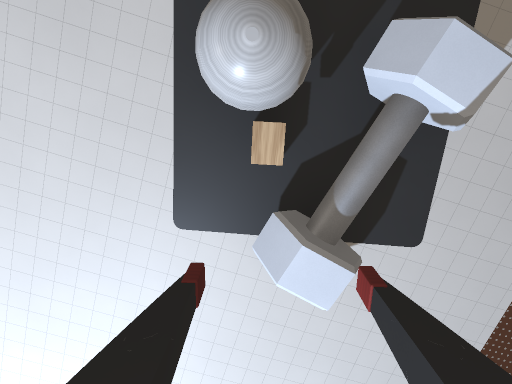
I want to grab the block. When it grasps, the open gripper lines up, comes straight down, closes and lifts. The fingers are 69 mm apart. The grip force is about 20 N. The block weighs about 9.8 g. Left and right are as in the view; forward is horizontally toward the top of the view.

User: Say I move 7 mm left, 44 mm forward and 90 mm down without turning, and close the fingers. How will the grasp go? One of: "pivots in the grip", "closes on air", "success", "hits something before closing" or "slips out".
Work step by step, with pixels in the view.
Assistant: Open fingertips: [216, 155] and [311, 156]
Their height above the table: 10 mm
Way in: clear.
The fingers overlap it by 17 mm from their tips.
Width at the pads: 21 mm
Once gripped, the pads press on it head-on.
Weight: about 9.8 g
Center of mass: [267, 142], 11 mm horizontally from the middle of where it's gripped
The pads can hold that.
Answer: success
